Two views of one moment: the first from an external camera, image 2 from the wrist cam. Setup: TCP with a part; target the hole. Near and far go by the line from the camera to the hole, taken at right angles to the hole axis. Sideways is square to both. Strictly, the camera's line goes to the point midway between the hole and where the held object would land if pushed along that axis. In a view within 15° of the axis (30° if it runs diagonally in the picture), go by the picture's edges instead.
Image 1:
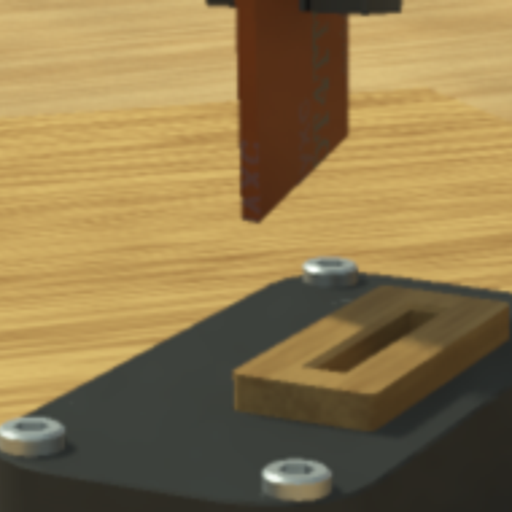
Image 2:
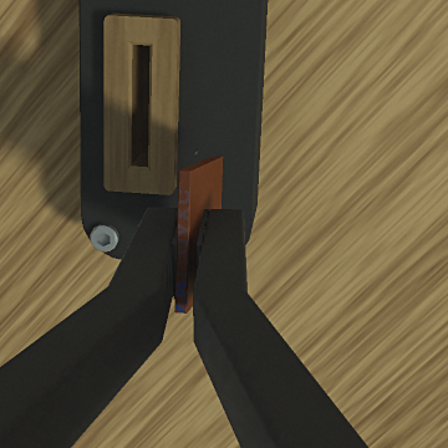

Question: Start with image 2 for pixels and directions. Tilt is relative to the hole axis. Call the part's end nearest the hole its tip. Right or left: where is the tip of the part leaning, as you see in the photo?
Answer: right

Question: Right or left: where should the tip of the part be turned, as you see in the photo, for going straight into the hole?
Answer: left

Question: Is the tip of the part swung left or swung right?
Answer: It's swung right.

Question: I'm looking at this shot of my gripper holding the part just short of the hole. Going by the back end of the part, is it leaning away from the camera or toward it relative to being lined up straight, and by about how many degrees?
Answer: Toward the camera, 8°

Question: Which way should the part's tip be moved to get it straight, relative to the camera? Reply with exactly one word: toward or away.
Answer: toward

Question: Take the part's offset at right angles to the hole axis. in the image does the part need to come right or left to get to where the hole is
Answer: left

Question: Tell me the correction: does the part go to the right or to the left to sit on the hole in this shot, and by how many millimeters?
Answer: To the left, 24.2 millimeters

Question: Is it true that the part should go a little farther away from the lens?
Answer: No

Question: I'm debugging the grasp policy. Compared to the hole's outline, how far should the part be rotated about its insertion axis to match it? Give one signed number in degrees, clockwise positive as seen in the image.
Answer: 2°
